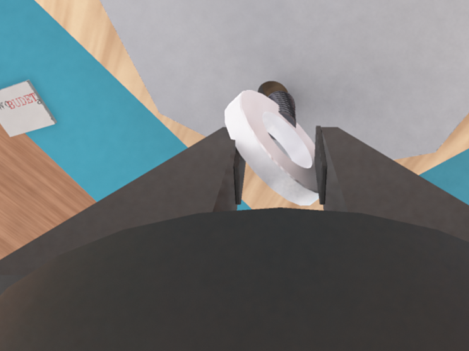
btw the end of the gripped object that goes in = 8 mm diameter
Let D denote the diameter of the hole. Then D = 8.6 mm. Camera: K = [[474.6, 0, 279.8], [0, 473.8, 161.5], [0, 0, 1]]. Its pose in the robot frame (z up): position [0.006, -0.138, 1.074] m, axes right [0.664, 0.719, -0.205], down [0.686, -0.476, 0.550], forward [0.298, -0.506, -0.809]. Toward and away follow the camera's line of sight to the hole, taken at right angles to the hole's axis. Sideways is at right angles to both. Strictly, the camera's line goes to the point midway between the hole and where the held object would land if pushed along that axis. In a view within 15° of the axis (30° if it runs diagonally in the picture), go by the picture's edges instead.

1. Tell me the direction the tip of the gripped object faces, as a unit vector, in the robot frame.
[-0.10, -0.19, -0.98]
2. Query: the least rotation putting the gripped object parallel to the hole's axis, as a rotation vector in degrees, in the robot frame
[11, -6, 0]
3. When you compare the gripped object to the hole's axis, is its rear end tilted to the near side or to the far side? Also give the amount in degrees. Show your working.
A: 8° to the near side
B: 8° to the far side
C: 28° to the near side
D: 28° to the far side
Tip at (280, 103)
30 mm back along its center line: (280, 162)
If it were straight, that would be at (251, 167)
The difference has a component of 15.0 px to the near side
At about 3.79 px/mm, that's 15.0 / 3.79 = 4.0 mm
Its rear end leans asin(4.0 / 30) = 8° that way, so its tip points to the far side
Answer: A
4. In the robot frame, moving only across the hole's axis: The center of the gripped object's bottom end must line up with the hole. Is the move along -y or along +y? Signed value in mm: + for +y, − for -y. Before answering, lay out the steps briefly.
Move right ≈ -2.6 mm, along [0.91, 0.41, 0.00]
Move to the far side ≈ -0.4 mm, along [0.41, -0.91, 0.00]
y: -2.6 × 0.41 + -0.4 × -0.91 = -0.7 mm
Answer: -0.7
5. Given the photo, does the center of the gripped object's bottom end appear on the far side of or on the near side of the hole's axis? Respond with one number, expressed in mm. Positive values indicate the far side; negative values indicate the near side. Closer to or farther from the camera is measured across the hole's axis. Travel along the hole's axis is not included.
0.4
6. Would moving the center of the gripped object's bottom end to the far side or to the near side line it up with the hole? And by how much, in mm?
Near side, 0.4 mm
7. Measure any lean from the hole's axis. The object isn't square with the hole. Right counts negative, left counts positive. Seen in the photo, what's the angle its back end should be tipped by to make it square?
10°
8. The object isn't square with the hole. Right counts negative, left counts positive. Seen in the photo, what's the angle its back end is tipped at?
-10°
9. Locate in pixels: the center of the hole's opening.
(273, 95)
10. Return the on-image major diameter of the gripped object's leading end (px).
29 px
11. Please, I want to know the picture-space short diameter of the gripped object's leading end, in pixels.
26 px
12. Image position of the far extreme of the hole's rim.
(267, 108)
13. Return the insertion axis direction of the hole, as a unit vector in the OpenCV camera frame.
[0.20, -0.55, 0.81]
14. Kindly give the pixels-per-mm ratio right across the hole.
3.8
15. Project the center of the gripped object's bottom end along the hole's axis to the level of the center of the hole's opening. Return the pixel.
(281, 101)
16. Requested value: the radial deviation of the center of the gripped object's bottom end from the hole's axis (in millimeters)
2.6 mm
